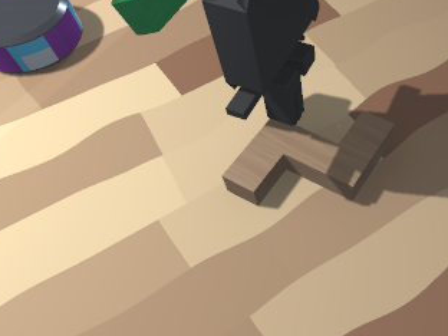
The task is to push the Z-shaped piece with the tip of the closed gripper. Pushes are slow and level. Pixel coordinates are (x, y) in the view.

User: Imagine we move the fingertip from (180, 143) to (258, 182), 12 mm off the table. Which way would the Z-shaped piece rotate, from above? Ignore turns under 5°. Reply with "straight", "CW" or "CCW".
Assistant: CCW
